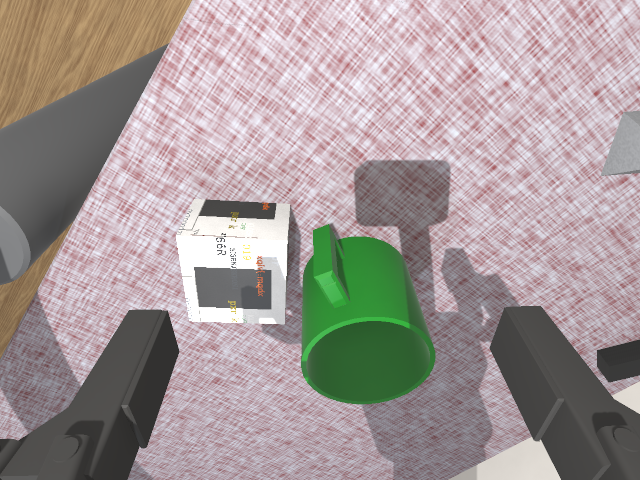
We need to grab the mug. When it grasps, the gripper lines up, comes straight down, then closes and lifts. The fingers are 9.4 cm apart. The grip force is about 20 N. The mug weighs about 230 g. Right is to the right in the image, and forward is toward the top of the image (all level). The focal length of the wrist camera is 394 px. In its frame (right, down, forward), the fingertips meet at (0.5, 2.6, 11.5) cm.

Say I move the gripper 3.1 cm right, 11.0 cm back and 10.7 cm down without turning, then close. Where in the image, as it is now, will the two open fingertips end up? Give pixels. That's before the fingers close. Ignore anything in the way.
(299, 324) and (438, 322)

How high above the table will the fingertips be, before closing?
6.2 cm

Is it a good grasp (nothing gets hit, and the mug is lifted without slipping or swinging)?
Yes.

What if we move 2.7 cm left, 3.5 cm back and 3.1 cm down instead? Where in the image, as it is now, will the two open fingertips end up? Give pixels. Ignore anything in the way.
(146, 335) and (378, 333)

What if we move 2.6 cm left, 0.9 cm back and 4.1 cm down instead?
(141, 266) and (383, 265)

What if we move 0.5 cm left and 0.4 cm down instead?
(161, 320) and (474, 317)
